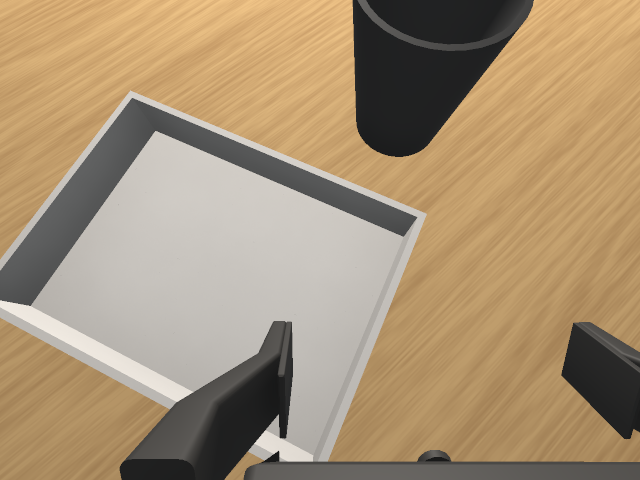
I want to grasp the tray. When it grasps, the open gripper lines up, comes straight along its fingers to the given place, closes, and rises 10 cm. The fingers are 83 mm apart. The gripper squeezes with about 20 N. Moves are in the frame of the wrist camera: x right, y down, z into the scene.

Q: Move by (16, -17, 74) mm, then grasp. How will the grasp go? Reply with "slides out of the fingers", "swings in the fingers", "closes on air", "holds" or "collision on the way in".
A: slides out of the fingers

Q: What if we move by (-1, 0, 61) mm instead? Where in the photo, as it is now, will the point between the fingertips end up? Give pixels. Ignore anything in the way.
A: (387, 309)

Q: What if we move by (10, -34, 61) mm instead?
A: (411, 238)

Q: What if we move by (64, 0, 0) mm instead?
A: (639, 348)

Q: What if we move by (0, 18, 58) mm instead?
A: (391, 350)
